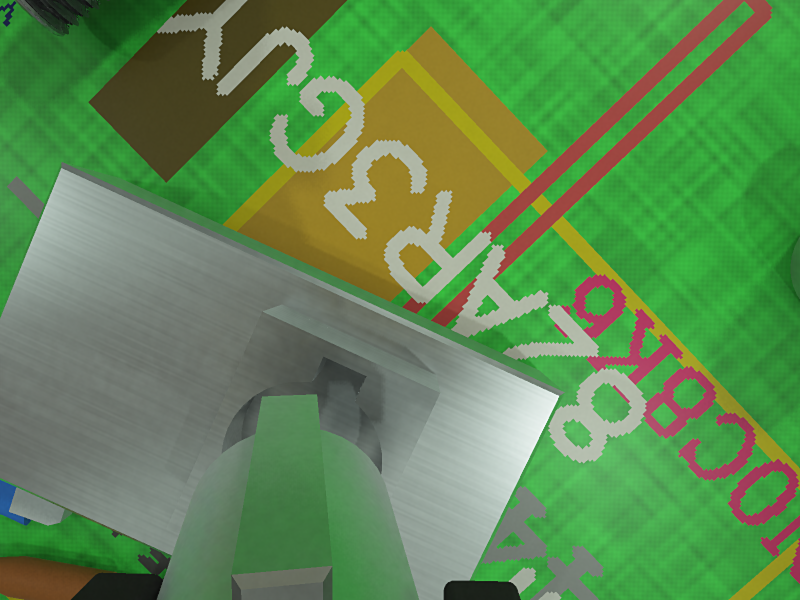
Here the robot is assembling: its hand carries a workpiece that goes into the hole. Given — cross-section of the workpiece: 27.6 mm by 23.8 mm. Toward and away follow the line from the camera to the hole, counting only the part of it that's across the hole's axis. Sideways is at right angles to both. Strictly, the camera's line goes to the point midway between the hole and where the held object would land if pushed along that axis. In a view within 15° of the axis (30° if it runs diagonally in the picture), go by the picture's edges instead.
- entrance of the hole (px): [301, 461]
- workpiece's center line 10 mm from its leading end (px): [290, 570]
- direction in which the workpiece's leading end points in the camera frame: [-0.17, -0.19, 0.97]
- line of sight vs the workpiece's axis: 31°
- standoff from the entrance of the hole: 19 mm
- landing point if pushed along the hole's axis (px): [317, 462]

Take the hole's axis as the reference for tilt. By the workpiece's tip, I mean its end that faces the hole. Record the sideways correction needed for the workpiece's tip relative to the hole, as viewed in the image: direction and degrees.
Right, 13°

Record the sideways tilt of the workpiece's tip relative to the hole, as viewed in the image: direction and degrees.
Left, 13°

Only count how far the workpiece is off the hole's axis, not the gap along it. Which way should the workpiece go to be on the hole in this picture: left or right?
left

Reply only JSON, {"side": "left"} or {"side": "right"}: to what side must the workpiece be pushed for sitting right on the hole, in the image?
{"side": "left"}

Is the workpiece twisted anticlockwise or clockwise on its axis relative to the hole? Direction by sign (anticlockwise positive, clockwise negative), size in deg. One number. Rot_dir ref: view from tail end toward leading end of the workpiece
24

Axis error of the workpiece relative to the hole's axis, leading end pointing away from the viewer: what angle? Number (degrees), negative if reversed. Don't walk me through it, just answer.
-1

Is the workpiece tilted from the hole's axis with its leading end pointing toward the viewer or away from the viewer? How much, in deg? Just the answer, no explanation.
1° toward
